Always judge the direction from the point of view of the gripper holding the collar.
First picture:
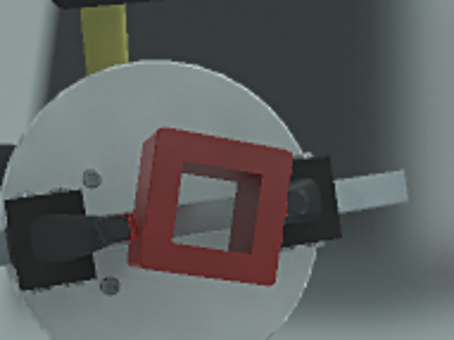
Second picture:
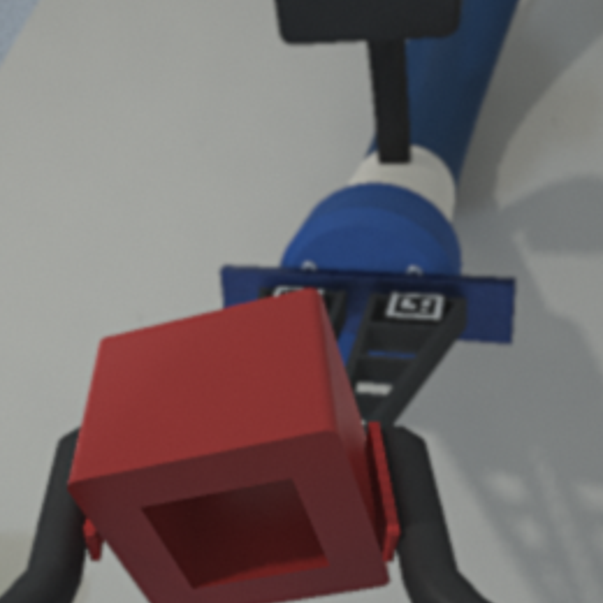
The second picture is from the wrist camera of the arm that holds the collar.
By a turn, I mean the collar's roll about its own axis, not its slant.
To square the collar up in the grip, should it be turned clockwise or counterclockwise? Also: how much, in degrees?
Clockwise, 17 degrees
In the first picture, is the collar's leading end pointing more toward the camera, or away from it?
Toward
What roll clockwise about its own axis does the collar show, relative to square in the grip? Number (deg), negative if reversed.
-17
